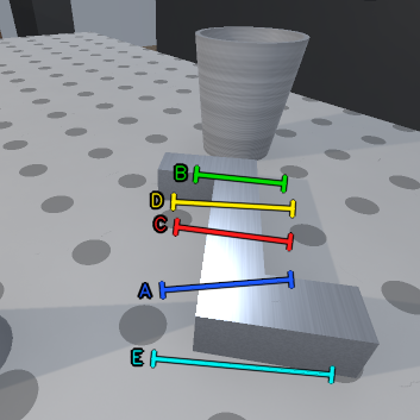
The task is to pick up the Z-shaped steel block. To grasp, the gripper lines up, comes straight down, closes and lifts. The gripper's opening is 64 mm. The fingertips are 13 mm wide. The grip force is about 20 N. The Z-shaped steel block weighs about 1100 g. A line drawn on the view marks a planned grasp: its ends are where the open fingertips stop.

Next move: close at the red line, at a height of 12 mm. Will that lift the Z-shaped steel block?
Yes
